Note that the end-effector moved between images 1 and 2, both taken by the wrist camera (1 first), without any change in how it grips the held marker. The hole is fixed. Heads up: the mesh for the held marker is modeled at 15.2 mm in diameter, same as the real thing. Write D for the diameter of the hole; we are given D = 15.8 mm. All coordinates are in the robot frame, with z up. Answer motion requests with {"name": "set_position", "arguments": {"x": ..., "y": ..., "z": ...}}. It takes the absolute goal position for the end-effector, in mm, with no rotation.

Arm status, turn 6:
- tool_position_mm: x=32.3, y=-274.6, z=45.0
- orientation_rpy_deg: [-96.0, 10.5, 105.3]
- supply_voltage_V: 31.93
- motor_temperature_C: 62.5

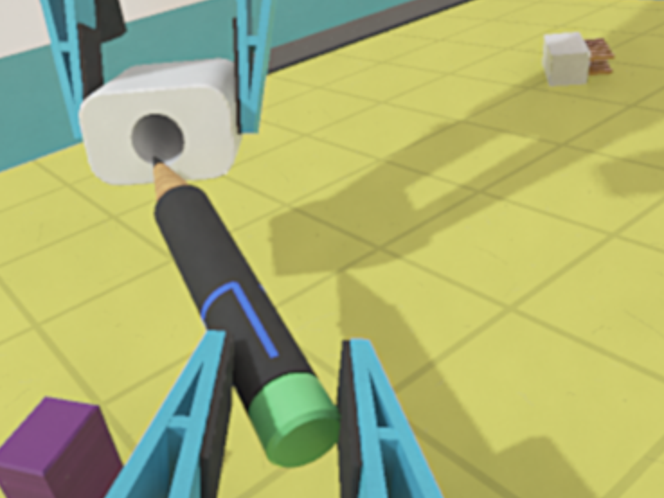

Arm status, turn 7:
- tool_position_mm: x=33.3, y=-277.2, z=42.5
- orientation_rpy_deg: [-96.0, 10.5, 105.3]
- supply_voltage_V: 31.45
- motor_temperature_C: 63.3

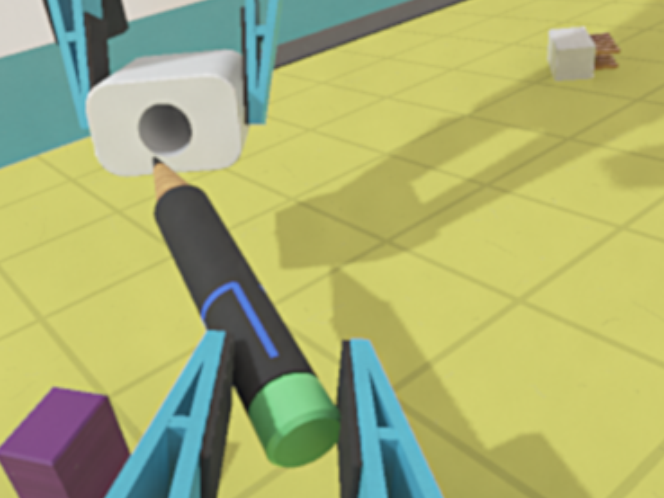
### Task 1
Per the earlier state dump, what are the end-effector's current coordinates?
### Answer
x=33.3, y=-277.2, z=42.5
